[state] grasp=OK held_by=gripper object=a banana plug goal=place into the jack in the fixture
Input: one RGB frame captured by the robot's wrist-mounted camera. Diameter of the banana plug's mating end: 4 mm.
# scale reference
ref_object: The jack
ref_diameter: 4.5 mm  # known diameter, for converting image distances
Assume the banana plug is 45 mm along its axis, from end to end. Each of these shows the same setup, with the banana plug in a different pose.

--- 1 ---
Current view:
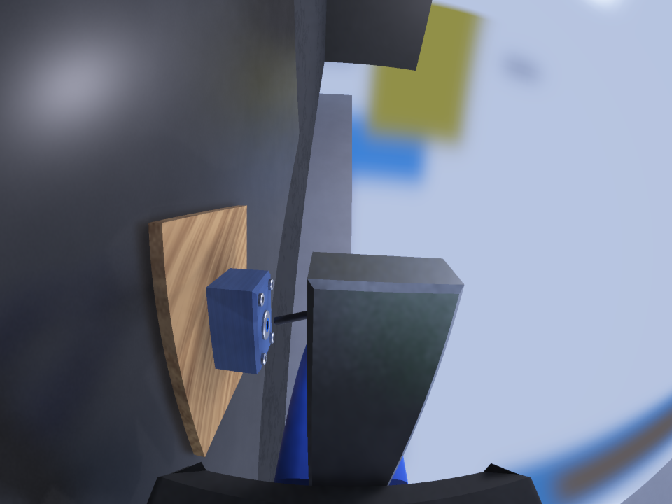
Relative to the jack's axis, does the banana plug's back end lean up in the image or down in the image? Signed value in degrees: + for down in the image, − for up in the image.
-15
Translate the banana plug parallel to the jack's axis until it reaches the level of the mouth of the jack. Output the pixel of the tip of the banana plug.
(268, 321)
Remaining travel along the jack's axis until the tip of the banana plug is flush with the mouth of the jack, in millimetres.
2.8 mm

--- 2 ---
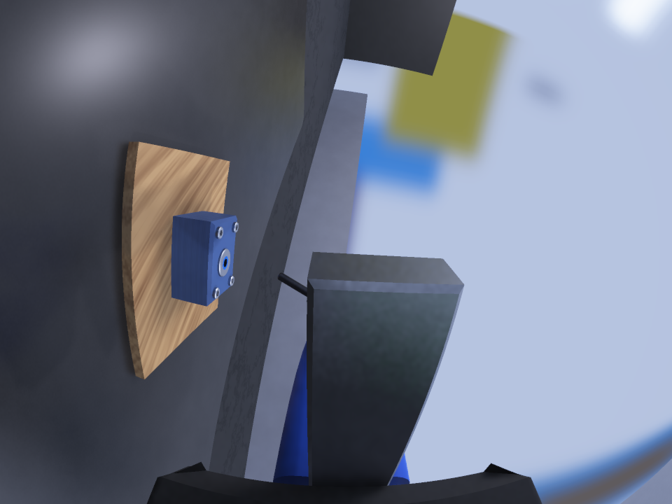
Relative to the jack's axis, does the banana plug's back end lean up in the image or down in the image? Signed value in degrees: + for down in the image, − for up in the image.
21
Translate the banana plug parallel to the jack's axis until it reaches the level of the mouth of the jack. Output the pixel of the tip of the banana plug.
(224, 265)
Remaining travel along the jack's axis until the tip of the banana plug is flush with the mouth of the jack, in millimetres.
28.5 mm

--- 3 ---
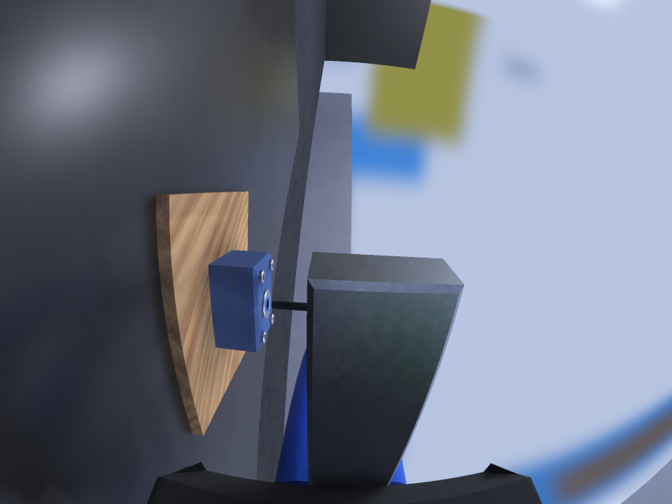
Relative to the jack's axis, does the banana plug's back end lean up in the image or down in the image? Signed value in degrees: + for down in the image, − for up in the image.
0
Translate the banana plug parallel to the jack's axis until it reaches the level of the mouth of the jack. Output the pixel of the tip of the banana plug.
(267, 304)
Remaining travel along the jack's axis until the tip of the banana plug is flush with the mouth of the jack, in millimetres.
2.1 mm

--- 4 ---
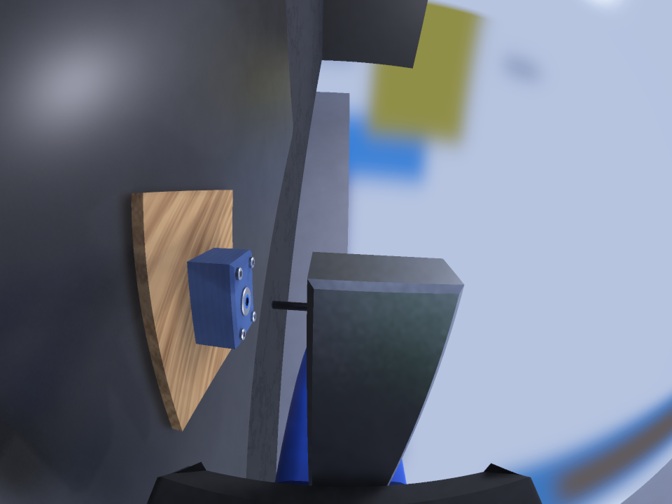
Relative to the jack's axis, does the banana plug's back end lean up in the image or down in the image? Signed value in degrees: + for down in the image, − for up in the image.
0
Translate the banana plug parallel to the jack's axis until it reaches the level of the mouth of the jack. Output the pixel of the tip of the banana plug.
(247, 302)
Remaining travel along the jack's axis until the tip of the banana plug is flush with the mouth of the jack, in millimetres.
12.3 mm

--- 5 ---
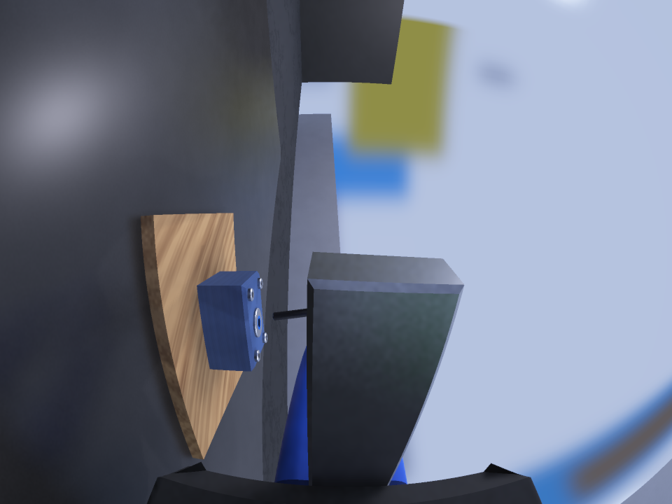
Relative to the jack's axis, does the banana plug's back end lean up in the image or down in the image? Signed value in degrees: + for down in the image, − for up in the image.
-6
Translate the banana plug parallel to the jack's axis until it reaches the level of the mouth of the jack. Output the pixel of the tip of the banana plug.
(258, 316)
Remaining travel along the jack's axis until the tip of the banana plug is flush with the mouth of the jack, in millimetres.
6.9 mm

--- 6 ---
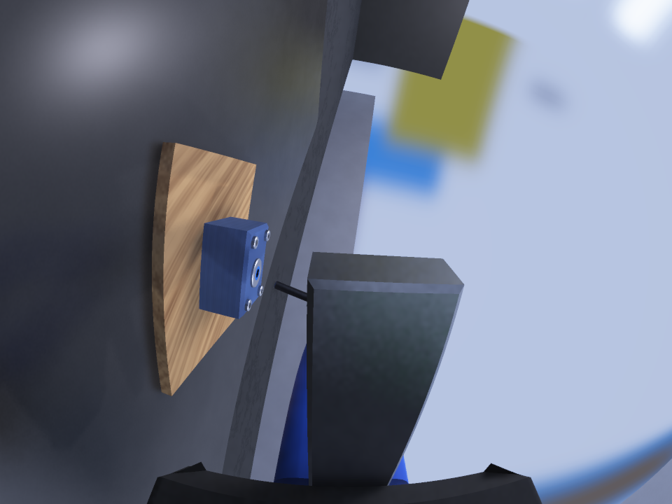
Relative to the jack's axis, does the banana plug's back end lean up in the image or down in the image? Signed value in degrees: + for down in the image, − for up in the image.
11
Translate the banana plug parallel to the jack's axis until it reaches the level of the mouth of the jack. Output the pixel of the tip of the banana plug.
(257, 280)
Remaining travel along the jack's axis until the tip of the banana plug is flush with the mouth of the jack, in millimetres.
9.2 mm
